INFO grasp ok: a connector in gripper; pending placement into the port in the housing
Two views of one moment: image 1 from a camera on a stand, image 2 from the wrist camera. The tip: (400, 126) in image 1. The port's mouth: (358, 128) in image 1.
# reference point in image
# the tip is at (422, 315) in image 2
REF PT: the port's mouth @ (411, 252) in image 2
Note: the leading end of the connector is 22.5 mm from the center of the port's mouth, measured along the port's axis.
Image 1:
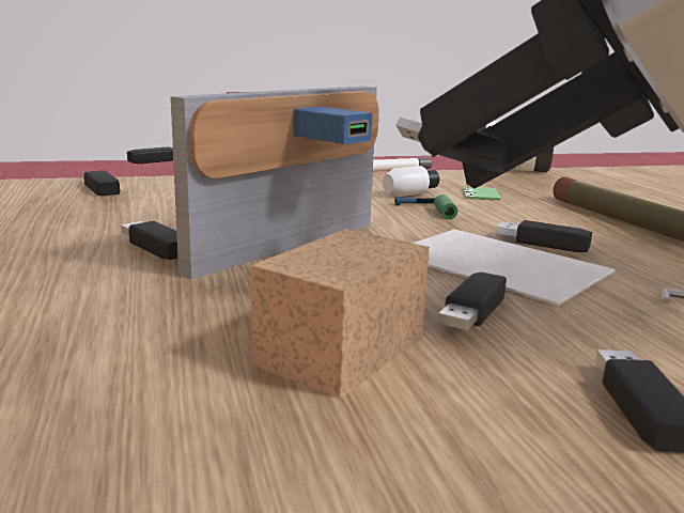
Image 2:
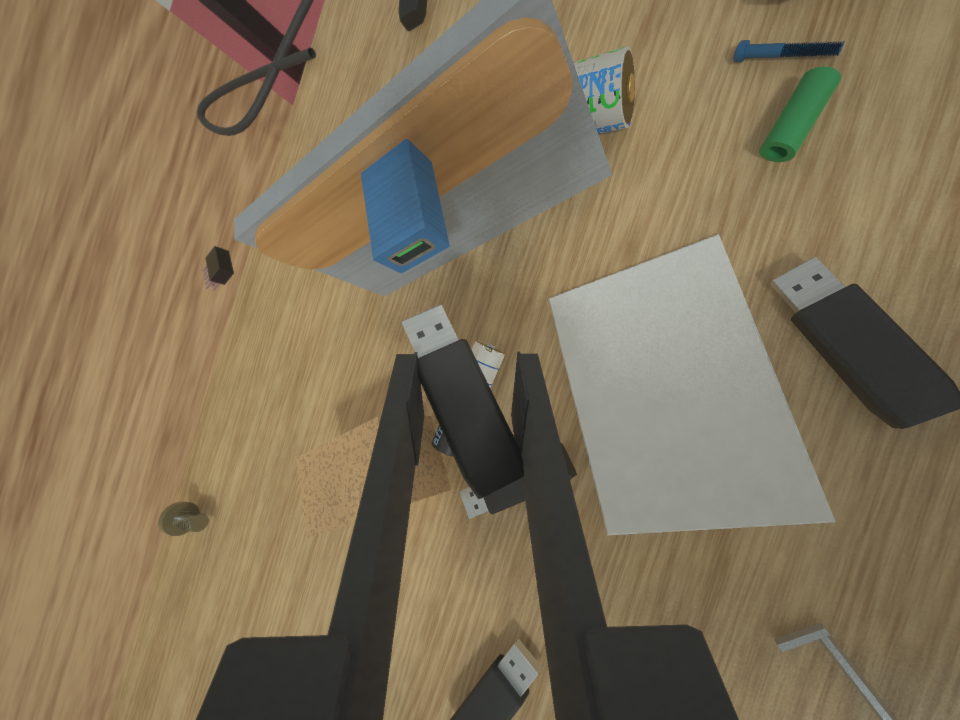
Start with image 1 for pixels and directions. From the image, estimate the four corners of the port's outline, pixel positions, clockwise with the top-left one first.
(350, 124), (367, 122), (366, 132), (349, 134)

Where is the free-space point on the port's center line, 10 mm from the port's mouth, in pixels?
(375, 130)

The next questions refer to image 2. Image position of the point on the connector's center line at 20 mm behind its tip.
(452, 379)

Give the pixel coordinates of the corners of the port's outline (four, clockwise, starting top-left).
(391, 258), (422, 240), (432, 246), (402, 264)

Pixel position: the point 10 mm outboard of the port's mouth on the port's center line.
(416, 281)

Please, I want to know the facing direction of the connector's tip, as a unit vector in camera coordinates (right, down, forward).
[-0.43, -0.88, 0.21]

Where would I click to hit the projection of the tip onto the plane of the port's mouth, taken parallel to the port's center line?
(409, 246)

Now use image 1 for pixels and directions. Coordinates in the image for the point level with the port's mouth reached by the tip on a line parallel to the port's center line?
(361, 121)

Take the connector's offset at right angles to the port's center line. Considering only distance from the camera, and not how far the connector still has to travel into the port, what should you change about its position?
Move it closer to the camera

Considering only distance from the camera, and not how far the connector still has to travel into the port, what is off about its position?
It is too far from the camera

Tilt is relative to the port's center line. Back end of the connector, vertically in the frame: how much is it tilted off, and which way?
8°, down

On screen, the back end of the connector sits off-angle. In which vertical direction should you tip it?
Up

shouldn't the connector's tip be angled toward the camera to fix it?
no

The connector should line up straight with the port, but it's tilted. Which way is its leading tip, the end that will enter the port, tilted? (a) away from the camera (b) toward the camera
b

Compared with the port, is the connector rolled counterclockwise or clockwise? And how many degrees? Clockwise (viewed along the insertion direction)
33° clockwise

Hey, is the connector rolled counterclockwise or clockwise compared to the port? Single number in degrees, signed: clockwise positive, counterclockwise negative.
33
